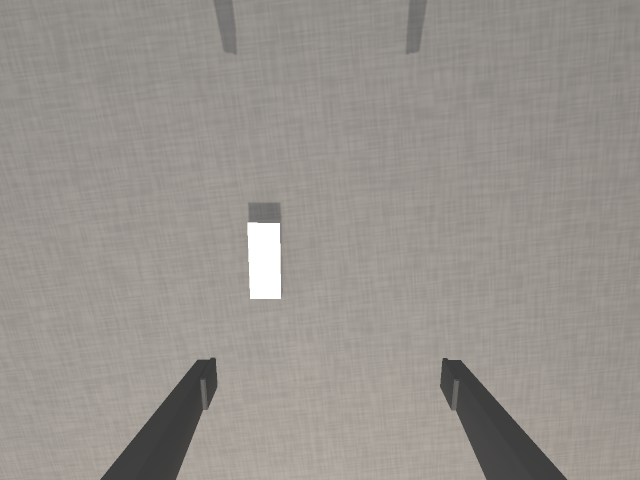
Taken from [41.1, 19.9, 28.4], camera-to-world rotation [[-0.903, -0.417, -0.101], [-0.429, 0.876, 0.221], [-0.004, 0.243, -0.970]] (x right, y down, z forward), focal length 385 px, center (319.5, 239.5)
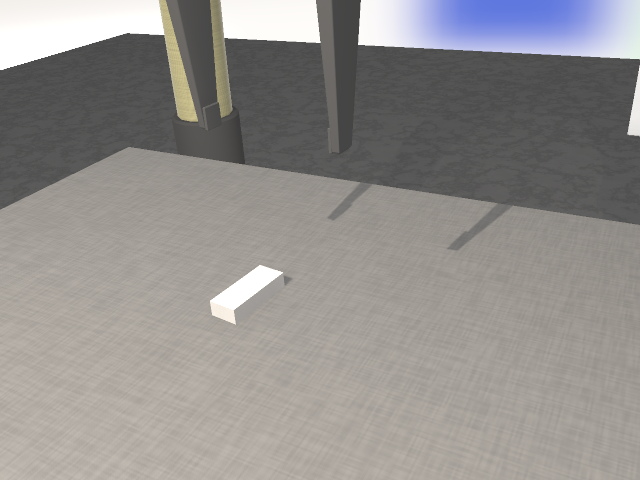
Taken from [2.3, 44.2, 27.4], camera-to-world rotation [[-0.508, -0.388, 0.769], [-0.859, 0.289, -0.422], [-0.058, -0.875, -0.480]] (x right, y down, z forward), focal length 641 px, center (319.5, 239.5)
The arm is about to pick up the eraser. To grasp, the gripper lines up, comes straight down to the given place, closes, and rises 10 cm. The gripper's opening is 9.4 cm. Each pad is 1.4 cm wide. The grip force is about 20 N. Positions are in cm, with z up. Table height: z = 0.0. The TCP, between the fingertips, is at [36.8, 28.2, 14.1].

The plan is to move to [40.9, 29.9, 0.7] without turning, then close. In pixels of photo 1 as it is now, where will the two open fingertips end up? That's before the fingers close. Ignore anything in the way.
[204, 267] and [328, 267]

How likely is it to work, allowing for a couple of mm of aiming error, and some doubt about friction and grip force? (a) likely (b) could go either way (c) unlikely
a

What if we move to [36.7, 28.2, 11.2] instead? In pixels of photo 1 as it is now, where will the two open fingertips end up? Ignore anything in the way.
[233, 338] and [424, 339]

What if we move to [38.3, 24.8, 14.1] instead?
[212, 288] and [449, 288]

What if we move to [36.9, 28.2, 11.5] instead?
[228, 339] and [421, 339]

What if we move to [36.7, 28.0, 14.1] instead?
[220, 369] and [444, 370]

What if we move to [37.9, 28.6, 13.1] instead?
[196, 356] and [408, 356]

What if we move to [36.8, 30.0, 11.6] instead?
[216, 373] and [406, 373]

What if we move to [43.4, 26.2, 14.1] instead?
[78, 267] and [318, 267]

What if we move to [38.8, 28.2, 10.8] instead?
[197, 318] and [386, 318]
